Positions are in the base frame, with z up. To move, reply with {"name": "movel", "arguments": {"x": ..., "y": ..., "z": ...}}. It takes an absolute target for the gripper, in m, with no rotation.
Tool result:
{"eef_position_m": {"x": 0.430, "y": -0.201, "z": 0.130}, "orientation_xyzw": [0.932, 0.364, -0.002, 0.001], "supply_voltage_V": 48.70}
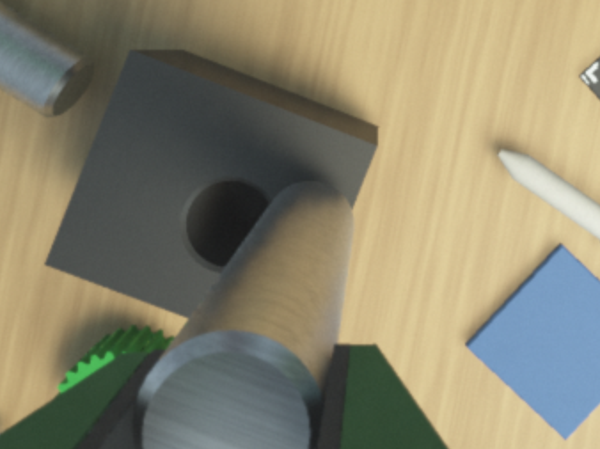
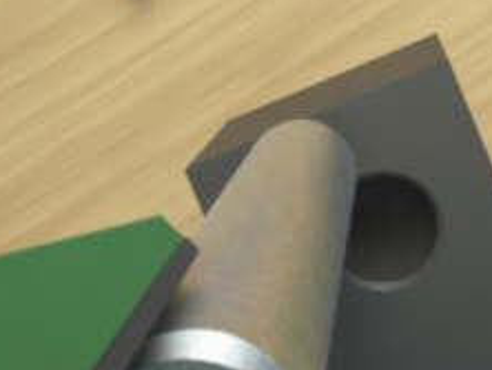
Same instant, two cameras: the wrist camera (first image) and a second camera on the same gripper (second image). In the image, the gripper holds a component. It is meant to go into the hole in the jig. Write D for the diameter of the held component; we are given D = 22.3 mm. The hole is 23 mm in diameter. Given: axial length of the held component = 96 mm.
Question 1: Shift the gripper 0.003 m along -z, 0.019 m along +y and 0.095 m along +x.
{"name": "movel", "arguments": {"x": 0.525, "y": -0.182, "z": 0.127}}
